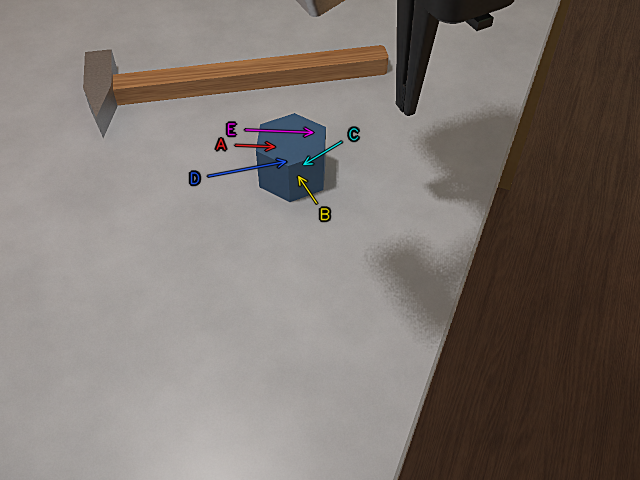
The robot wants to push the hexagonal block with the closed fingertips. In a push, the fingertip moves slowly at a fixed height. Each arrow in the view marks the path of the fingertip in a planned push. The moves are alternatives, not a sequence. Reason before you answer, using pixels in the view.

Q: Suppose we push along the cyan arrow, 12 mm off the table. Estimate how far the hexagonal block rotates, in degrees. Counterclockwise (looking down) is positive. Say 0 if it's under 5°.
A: Center of mass: (292, 157)
Path: (341, 142) to (303, 164)
Looking along the push, its line passes 6 mm left of the center of mass.
Pushing on the left turns it clockwise.
Answer: -14

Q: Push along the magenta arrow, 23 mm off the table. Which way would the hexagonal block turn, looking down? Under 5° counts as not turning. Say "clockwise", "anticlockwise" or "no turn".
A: Center of mass: (292, 157)
Path: (245, 129) to (312, 132)
Looking along the push, its line passes 25 mm left of the center of mass.
Pushing on the left turns it clockwise.
Answer: clockwise
